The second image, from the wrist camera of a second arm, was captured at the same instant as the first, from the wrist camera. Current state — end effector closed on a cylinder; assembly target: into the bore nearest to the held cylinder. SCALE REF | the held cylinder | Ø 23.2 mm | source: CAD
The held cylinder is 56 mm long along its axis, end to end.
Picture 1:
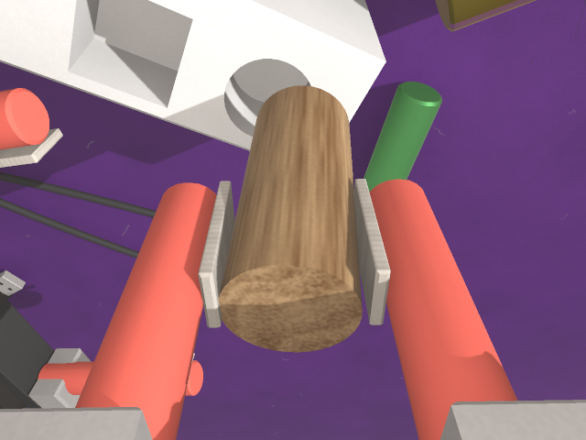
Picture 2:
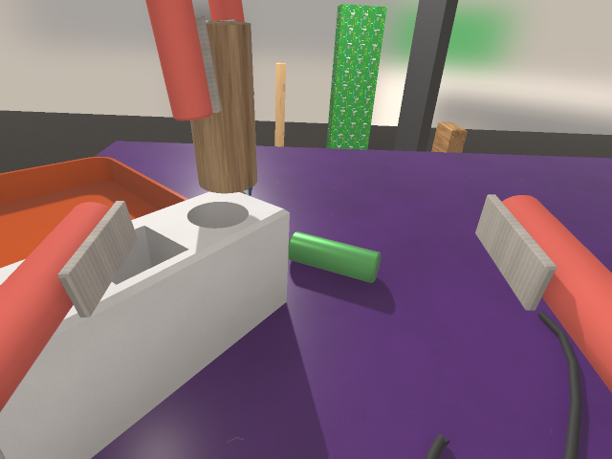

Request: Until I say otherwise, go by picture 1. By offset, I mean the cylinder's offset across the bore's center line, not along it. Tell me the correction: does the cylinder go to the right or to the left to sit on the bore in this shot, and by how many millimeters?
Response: To the left, 8.6 millimeters

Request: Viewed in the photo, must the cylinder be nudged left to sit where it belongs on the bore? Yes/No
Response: Yes

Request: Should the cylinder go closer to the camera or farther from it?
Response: Closer

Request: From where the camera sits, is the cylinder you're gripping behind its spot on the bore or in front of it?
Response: Behind

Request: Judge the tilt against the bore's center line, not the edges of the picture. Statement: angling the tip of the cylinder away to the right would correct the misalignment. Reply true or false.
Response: false
